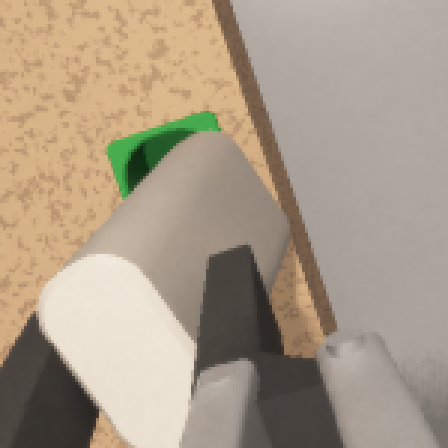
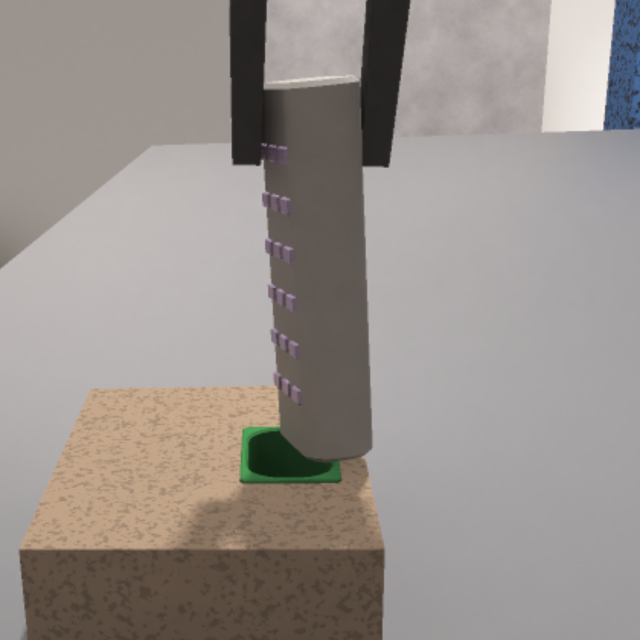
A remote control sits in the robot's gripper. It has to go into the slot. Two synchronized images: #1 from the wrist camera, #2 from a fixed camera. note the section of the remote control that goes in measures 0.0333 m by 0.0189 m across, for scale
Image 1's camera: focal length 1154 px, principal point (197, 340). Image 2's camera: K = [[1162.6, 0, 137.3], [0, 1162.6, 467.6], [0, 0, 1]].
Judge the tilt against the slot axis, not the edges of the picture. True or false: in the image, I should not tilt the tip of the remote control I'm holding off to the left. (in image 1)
False
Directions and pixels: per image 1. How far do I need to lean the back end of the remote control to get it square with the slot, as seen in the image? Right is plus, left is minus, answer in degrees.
4°
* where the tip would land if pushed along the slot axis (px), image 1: (228, 199)
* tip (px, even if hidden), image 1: (227, 202)
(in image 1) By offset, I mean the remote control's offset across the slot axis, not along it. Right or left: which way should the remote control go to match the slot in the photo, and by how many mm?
Left, 7.5 mm
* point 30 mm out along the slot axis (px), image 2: (288, 344)
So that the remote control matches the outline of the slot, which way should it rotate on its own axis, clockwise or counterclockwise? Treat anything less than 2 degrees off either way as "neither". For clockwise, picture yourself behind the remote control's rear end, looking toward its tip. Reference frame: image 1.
clockwise
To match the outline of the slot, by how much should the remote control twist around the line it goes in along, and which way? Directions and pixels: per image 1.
Clockwise, 16°.
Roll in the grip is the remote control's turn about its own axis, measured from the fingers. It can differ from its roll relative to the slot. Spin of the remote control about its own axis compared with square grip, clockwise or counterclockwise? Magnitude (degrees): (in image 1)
counterclockwise, 16 degrees
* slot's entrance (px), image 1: (187, 212)
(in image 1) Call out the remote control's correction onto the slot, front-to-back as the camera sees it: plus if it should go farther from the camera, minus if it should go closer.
+6.2 mm
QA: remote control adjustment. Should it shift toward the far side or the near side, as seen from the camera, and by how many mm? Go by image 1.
Far side, 6.2 mm
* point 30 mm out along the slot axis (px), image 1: (169, 254)
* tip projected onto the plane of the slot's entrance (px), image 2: (325, 450)
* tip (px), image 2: (325, 443)
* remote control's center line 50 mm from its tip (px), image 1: (185, 271)
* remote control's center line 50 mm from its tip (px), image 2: (316, 258)
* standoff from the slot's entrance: 2.1 mm
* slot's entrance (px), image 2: (289, 451)
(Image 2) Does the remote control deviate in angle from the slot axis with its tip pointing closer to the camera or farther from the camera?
closer
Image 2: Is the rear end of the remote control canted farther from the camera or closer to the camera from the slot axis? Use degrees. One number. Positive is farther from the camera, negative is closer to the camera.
2
